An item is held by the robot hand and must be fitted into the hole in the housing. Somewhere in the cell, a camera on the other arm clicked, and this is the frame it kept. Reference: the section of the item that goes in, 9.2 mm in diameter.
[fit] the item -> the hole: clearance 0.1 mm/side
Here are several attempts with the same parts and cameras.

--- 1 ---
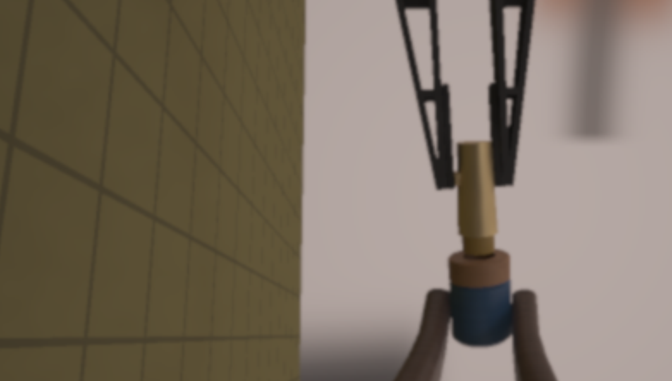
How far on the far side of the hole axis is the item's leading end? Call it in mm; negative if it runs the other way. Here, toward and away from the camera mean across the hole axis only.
0
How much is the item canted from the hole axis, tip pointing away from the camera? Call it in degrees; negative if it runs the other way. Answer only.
0
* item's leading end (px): (478, 251)

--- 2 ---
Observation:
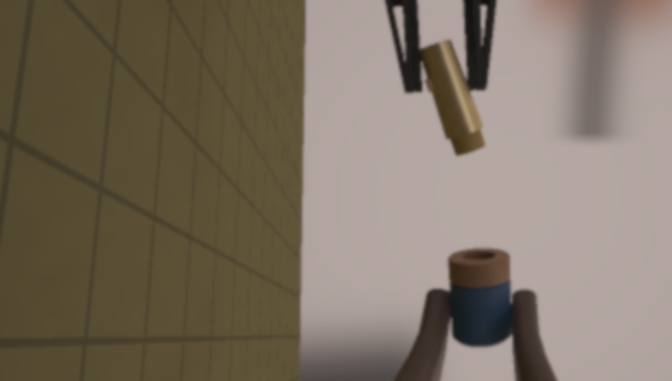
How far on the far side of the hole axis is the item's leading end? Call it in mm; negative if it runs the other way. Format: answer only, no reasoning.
7
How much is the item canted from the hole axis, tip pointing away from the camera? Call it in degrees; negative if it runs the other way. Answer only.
2
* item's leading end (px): (470, 150)

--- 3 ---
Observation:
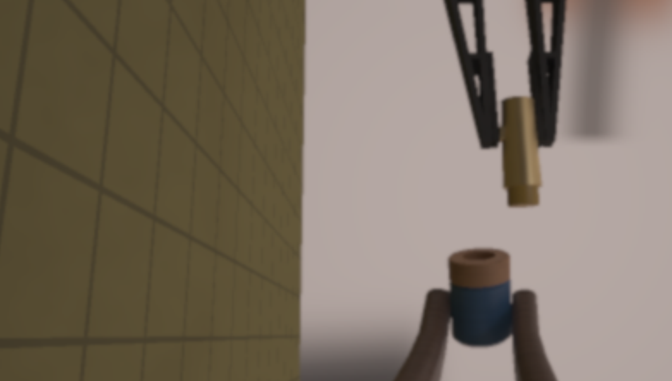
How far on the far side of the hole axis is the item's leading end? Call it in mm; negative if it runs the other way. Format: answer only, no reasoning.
3
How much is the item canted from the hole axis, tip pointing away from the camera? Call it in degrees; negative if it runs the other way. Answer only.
-17
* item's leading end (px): (523, 205)
